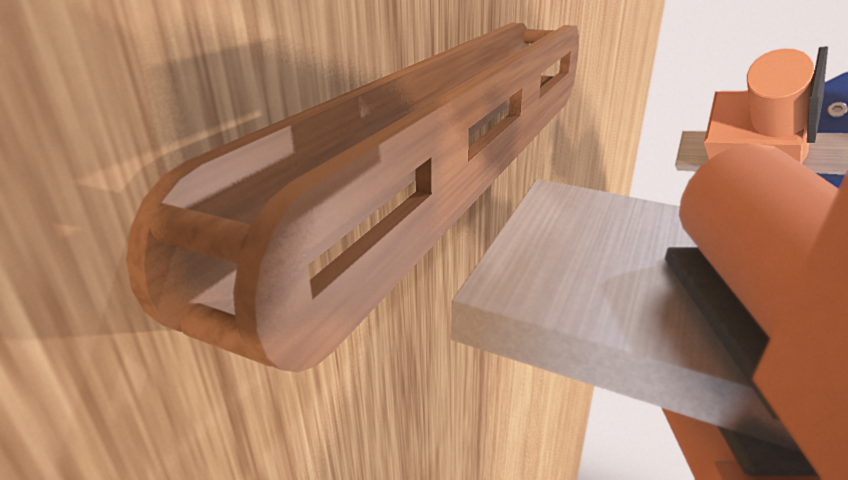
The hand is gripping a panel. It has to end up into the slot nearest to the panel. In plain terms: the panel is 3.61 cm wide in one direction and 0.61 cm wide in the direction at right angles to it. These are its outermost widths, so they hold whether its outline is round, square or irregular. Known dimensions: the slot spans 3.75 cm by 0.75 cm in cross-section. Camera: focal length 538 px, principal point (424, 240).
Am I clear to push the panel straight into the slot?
Yes. It's lined up and straight, so push it straight in.
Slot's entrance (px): (380, 217)
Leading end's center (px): (499, 246)
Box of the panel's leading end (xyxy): [449, 178, 535, 339]
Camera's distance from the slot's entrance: 8.6 cm
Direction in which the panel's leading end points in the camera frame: [-0.90, -0.23, 0.37]
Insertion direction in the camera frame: [-0.90, -0.20, 0.39]
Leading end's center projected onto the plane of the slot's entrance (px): (380, 220)
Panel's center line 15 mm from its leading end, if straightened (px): (606, 269)
